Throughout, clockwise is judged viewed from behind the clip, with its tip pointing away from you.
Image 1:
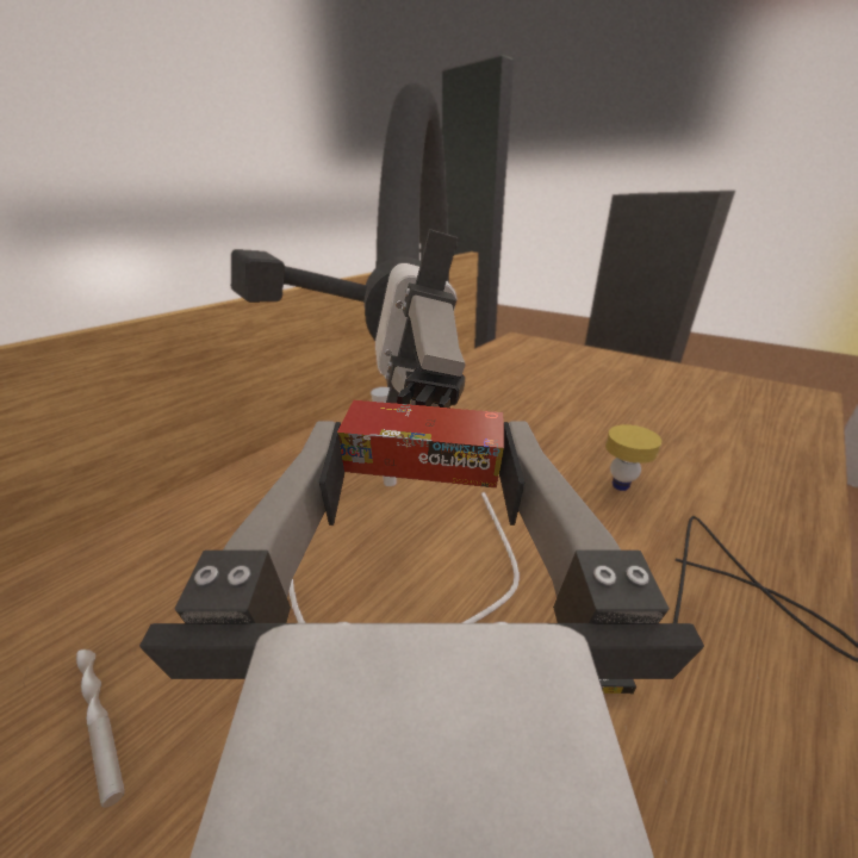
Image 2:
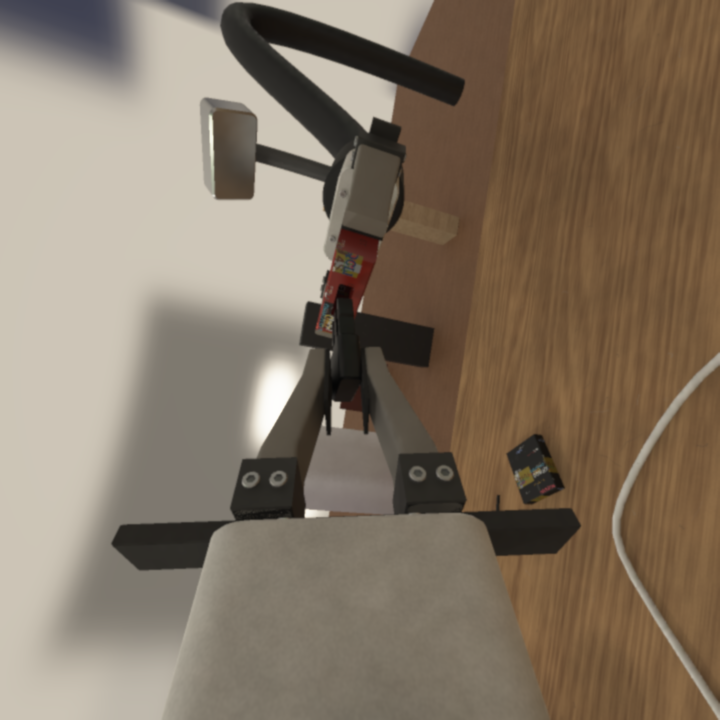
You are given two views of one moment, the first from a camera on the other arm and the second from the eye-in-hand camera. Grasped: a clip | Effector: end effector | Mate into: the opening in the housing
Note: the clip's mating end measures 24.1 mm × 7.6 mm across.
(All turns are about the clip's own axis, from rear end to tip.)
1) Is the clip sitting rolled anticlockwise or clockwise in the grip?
clockwise
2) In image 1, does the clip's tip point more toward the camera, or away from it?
toward
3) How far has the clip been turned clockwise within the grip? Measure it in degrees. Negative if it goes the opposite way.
10.4
